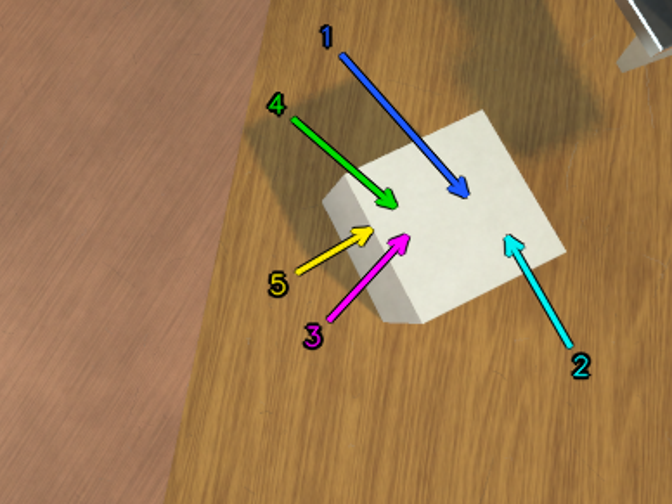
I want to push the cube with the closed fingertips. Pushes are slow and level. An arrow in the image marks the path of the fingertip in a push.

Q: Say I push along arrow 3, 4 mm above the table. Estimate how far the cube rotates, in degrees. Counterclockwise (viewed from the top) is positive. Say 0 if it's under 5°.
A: 0
